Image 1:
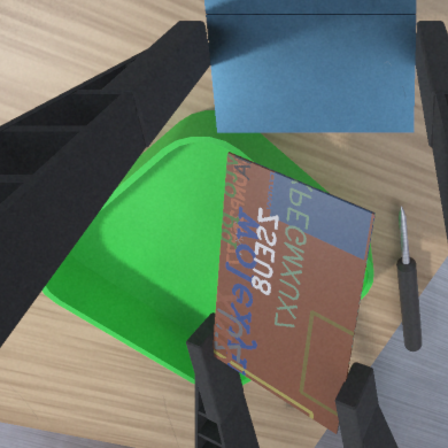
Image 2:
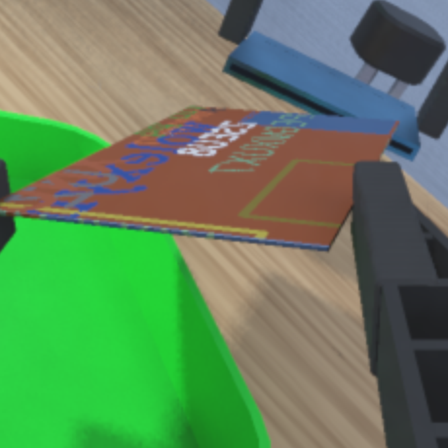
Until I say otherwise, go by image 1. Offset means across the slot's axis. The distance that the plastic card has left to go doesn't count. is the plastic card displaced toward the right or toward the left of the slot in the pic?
toward the left
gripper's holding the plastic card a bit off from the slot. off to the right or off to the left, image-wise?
to the left
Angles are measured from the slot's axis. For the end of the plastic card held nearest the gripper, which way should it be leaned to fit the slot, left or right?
right
